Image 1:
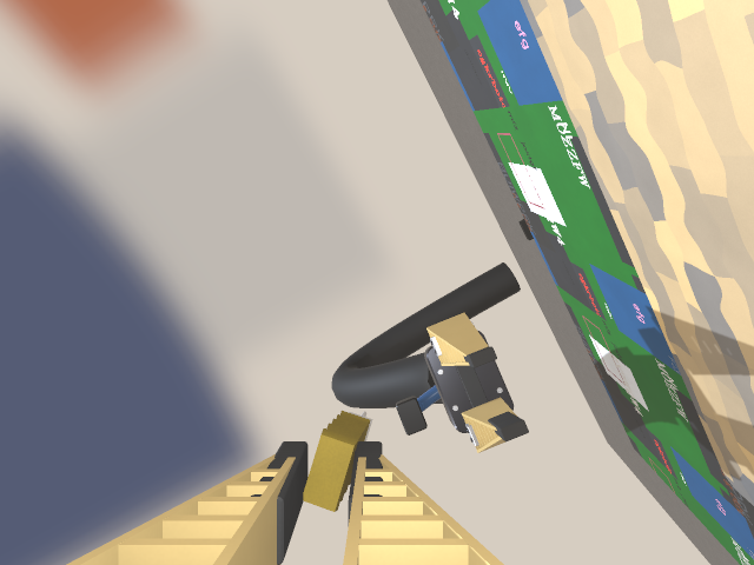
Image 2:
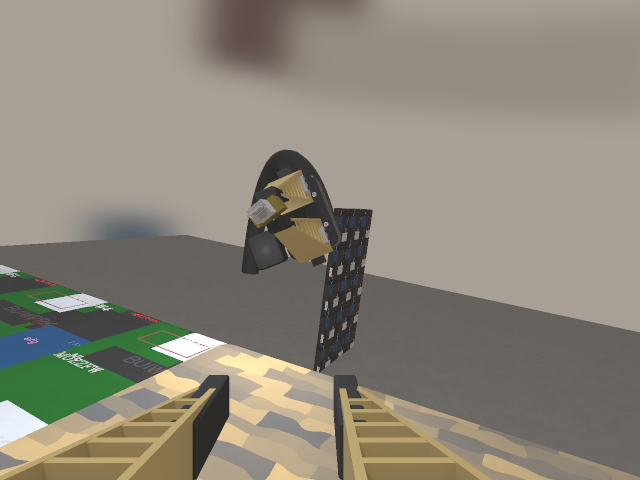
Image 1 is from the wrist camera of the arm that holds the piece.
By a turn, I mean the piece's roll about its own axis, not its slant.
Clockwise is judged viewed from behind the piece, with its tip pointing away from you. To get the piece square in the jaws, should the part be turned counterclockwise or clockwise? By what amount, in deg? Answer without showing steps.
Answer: Counterclockwise, 17°
